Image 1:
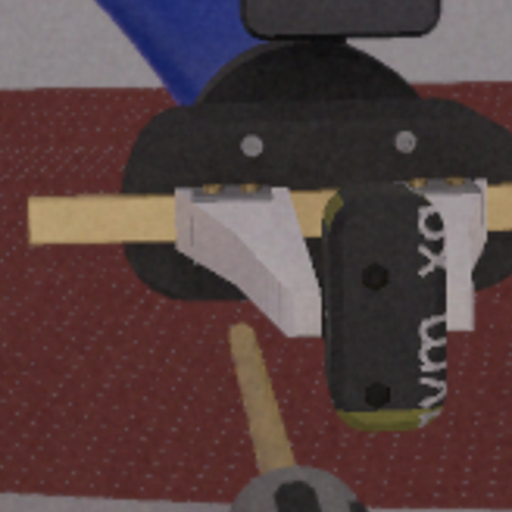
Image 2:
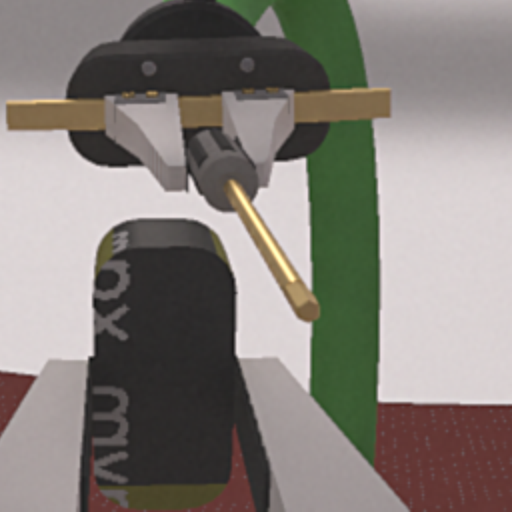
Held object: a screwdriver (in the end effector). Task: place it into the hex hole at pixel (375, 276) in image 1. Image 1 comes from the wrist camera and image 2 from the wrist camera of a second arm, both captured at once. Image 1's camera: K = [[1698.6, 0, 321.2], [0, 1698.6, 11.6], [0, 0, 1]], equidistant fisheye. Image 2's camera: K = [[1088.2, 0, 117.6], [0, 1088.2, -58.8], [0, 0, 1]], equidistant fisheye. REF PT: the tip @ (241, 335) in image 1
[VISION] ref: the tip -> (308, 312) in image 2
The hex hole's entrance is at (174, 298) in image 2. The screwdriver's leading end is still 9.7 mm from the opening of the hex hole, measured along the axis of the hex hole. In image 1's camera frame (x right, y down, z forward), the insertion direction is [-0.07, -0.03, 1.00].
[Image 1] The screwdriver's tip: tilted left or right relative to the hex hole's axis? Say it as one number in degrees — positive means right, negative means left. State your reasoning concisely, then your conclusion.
Tip at (241, 335)
50 mm back along its center line: (266, 427)
If it were straight, that would be at (251, 428)
The difference has a component of 14.7 px right
At about 8.57 px/mm, that's 14.7 / 8.57 = 1.7 mm
Its rear end leans asin(1.7 / 50) = 2° that way, so its tip points left
=> -2
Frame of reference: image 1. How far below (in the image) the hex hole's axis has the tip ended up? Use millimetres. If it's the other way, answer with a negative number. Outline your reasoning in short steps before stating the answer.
Tip at (241, 335), hex hole at (375, 276)
Gap along the axis ≈ 9.7 mm
Pushed straight in, it lands at (239, 320)
Its miss has a component of 42.2 px toward the bottom of the picture
Scale that way ≈ 6.45 px/mm
Offset = 42.2 / 6.45 = 6.5 mm
=> 6.5
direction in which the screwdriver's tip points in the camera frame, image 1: [-0.10, -0.03, 0.99]
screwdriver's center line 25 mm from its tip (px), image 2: (279, 264)
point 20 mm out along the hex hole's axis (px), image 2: (168, 257)
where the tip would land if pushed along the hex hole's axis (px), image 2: (320, 334)
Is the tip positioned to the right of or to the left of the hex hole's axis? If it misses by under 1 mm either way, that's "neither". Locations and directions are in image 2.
right
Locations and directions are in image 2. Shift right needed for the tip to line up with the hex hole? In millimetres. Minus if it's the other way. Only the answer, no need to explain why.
-17.5
